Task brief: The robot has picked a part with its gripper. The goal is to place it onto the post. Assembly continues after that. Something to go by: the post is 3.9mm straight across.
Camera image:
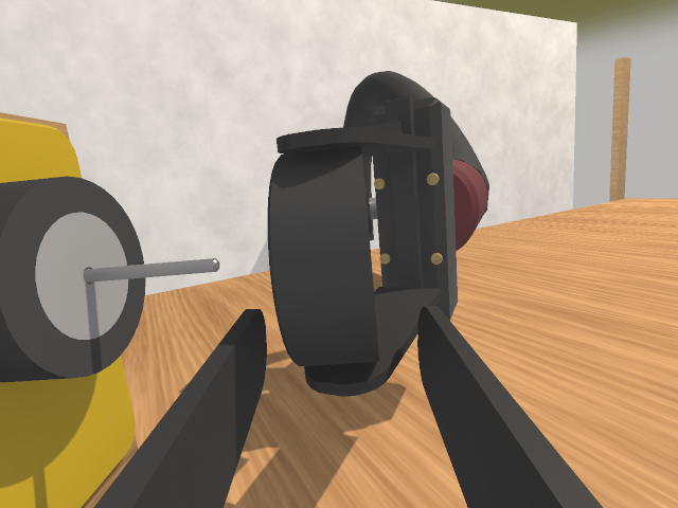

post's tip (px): (218, 264)
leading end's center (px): (294, 259)
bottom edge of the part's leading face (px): (302, 362)
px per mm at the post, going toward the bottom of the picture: 3.5
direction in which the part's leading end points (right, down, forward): [-0.99, 0.08, 0.07]
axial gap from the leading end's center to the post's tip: 22.4 mm
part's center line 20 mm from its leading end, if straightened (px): (365, 254)
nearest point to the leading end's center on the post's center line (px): (294, 258)
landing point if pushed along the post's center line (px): (216, 266)

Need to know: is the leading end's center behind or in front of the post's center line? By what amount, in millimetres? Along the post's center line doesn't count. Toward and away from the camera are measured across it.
in front, 1.1 mm

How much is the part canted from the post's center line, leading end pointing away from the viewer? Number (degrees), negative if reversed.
0
